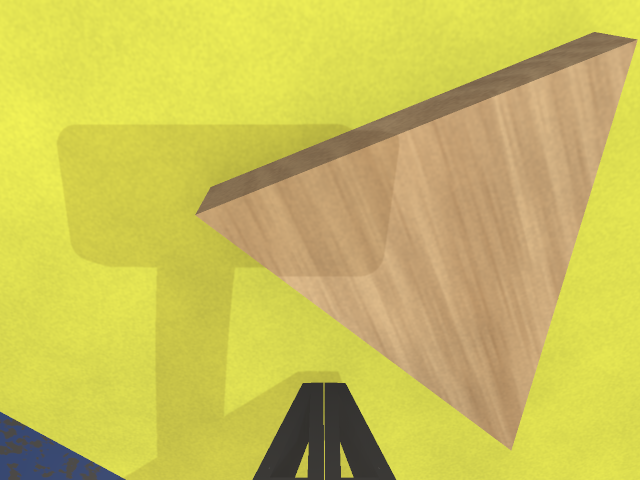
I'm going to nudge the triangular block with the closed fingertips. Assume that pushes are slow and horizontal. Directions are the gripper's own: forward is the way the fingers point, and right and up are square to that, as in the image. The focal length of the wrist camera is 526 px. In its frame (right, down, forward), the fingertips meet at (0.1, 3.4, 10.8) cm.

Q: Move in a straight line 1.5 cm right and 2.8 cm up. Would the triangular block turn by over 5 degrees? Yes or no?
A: No

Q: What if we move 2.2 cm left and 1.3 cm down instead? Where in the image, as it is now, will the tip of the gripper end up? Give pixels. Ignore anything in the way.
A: (222, 447)

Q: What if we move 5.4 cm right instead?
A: (585, 403)
